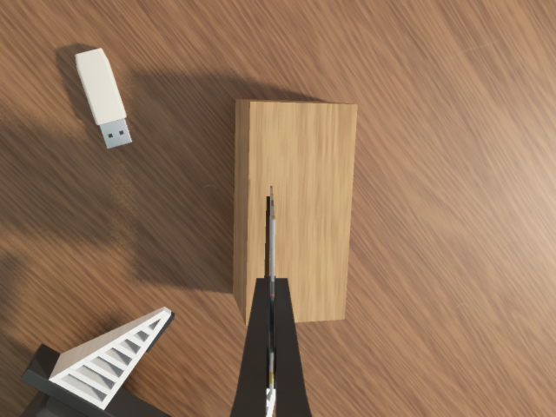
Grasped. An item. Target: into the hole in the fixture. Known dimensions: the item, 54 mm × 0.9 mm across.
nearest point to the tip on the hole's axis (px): (271, 260)
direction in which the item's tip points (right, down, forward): [-0.02, -0.16, 0.99]
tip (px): (270, 245)
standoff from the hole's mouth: 8.4 mm
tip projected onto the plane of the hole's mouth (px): (266, 240)
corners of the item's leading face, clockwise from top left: (270, 188), (272, 188), (270, 300), (268, 300)

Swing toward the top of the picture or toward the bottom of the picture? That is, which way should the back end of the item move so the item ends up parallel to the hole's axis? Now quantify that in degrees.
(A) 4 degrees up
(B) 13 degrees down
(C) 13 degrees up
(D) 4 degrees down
D

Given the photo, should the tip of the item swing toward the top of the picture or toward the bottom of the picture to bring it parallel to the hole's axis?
up

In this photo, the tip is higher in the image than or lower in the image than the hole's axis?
higher

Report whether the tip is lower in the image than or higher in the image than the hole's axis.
higher

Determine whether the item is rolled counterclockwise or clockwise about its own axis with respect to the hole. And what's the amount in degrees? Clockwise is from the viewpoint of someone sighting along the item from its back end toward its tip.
1 degree counterclockwise

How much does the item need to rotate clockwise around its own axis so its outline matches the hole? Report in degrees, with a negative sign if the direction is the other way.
1

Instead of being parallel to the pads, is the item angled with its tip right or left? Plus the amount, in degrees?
1 degree left
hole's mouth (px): (267, 254)
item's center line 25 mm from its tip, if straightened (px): (283, 262)

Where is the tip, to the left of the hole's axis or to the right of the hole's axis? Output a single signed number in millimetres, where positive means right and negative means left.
-0.2
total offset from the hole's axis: 6.8 mm
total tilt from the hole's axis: 12 degrees
